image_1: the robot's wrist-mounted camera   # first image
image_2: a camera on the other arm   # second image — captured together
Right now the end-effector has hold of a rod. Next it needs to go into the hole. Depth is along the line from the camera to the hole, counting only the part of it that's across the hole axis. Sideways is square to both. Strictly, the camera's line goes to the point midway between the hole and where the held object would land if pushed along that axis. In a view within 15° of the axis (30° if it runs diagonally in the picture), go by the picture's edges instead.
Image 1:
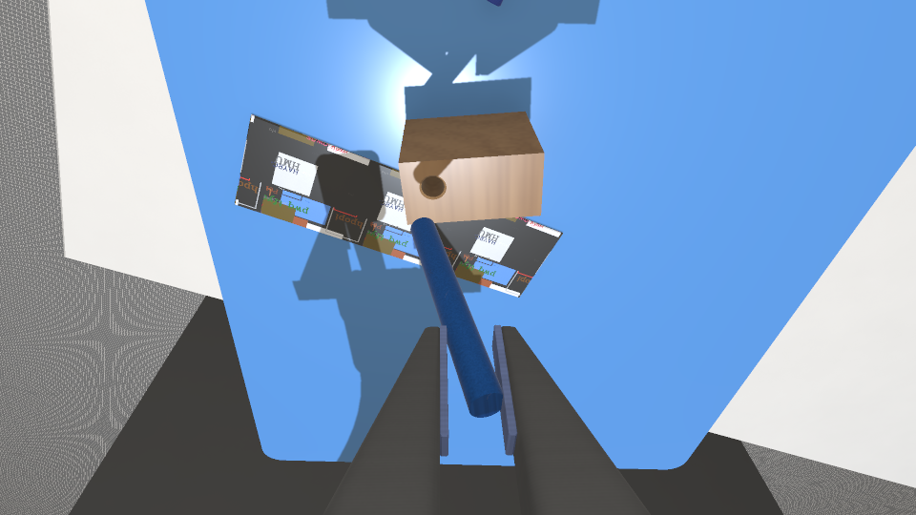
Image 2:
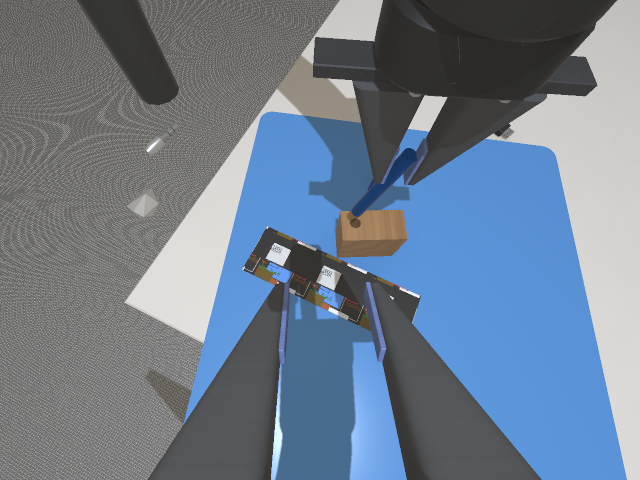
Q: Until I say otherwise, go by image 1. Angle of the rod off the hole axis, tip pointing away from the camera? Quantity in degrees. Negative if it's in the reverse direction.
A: -1
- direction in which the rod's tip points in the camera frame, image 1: [-0.26, -0.59, 0.76]
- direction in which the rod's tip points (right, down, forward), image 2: [-0.27, 0.31, 0.91]

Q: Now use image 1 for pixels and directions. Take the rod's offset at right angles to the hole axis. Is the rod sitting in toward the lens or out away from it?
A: out

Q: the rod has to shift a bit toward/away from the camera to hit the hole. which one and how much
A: toward, 3.0 mm
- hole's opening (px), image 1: (432, 187)

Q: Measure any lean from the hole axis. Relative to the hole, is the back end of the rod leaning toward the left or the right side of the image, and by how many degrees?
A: Toward the right side, 13 degrees

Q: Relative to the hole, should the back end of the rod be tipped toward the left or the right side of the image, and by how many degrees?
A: Toward the left side, 13 degrees
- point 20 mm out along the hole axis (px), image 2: (359, 213)

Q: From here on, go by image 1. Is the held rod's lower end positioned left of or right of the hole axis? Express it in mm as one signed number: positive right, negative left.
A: -3.5

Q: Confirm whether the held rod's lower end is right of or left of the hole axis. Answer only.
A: left
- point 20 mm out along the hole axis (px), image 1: (432, 210)
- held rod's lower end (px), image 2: (356, 211)
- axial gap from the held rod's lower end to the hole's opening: 28.6 mm
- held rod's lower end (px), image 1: (422, 228)
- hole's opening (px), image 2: (355, 222)
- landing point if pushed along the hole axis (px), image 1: (424, 193)
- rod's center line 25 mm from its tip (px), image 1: (437, 267)
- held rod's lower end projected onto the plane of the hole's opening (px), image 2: (351, 225)
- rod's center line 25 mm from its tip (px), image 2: (369, 198)
